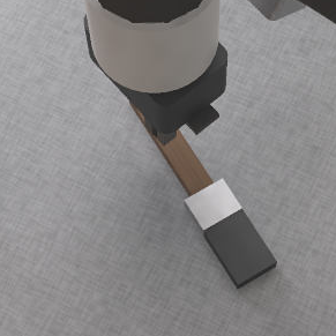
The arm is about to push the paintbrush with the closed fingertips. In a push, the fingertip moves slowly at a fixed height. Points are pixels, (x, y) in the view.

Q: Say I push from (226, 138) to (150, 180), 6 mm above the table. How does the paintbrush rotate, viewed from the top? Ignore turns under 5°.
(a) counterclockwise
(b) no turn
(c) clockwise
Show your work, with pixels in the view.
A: In the view, it goes mostly left.
The center of mass is at (201, 189).
The push's line passes above the center of mass.
Pushing left, above the center of mass, turns it counterclockwise.
Answer: a
